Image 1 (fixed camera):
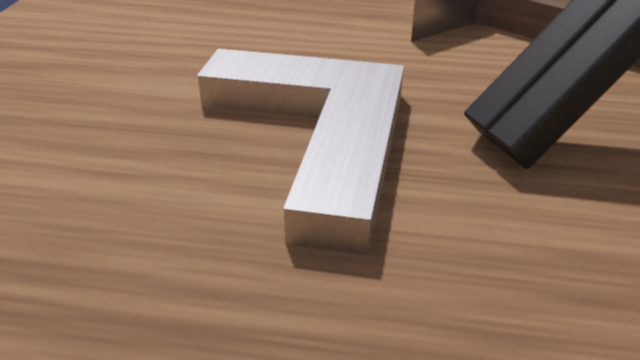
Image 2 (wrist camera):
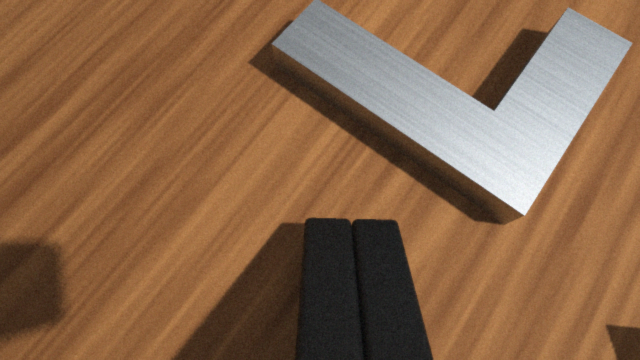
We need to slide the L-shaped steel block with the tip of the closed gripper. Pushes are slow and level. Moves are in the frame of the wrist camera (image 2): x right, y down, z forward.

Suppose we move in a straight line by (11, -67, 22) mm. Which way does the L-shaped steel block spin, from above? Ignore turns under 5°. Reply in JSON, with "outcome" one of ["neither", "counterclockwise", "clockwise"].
{"outcome": "clockwise"}

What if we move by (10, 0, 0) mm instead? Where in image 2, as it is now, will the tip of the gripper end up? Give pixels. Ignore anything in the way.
(384, 237)
